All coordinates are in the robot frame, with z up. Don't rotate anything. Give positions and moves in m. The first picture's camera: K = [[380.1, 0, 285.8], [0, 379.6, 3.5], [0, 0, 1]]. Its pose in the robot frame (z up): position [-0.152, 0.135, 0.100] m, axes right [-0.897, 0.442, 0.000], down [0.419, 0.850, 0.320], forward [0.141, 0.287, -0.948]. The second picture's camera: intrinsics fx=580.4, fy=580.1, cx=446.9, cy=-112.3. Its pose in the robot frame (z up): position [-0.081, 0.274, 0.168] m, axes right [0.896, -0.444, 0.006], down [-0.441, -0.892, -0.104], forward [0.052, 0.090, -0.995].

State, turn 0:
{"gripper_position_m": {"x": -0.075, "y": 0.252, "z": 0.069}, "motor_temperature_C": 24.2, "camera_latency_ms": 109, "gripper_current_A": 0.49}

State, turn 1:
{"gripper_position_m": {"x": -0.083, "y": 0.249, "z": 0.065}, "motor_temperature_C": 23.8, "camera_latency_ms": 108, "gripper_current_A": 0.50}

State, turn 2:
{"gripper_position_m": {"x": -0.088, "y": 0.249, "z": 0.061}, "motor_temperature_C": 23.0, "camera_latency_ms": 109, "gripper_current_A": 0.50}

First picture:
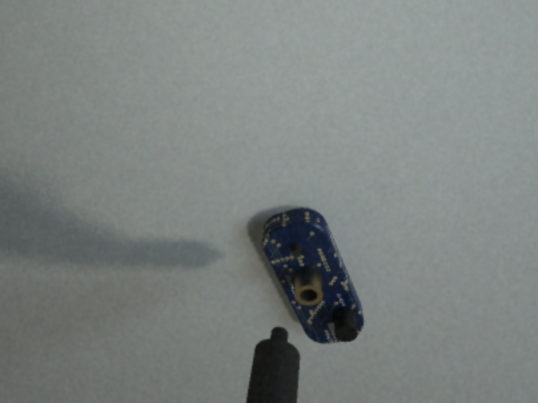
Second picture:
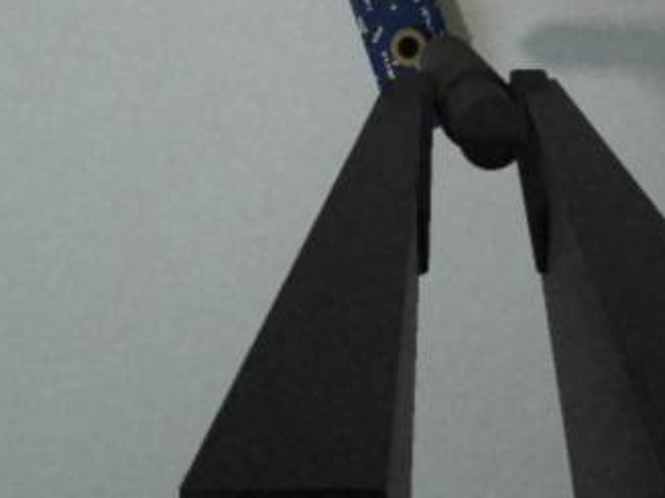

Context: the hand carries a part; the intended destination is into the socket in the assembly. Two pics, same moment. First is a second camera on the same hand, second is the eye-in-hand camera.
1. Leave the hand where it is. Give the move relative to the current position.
{"x": 0.000, "y": 0.000, "z": 0.000}

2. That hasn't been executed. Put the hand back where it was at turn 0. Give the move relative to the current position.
{"x": 0.013, "y": 0.003, "z": 0.008}

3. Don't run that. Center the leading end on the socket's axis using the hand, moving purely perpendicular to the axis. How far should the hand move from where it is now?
{"x": -0.008, "y": 0.005, "z": 0.000}
